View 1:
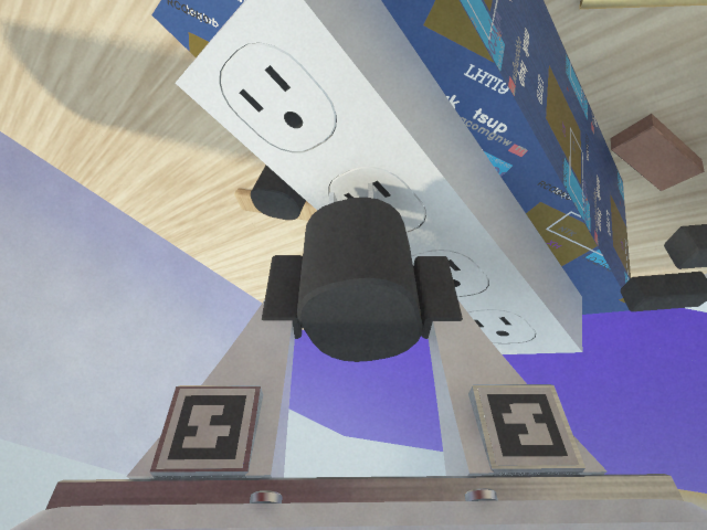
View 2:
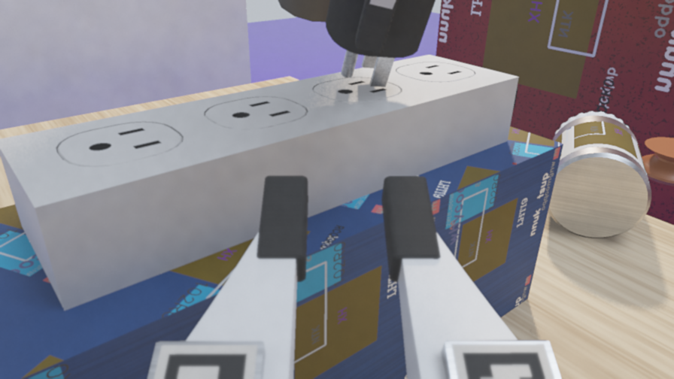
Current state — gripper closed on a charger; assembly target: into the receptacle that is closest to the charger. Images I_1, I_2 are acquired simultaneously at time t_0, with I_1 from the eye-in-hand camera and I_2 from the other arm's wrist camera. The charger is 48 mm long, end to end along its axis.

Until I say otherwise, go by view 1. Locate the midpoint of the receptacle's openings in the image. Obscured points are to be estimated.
[376, 204]

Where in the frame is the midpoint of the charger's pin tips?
[357, 206]

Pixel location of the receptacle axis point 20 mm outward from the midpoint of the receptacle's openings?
[360, 252]

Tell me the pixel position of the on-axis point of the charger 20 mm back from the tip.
[359, 248]

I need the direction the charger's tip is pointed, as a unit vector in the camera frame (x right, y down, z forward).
[-0.02, -0.72, 0.69]

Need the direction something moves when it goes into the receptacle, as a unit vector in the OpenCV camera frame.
[0.28, -0.82, 0.50]

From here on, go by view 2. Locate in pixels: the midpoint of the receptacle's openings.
[357, 88]

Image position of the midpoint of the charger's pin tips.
[360, 76]

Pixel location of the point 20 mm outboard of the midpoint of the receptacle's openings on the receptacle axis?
[358, 35]

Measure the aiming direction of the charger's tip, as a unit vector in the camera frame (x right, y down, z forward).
[-0.20, 0.70, 0.69]

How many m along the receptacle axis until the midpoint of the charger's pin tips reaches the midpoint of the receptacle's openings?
0.004 m

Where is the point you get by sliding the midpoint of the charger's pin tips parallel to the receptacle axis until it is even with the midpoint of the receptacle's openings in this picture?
[360, 84]

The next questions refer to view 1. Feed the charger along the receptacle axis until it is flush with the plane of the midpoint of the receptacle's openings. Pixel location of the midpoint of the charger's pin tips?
[360, 199]

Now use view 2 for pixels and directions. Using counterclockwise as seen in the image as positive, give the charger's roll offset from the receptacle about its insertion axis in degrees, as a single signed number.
-24.7

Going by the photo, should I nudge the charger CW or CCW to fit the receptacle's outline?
Nudge it 24.7° CCW.

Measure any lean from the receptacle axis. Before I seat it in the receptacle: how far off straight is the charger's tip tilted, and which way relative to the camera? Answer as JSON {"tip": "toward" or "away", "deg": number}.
{"tip": "away", "deg": 17.0}

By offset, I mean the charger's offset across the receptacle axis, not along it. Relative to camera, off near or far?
Far

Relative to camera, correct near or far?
Near

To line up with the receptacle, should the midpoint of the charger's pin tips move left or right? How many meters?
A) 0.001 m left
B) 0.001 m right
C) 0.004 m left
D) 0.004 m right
A

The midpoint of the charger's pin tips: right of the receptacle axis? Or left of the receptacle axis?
Right
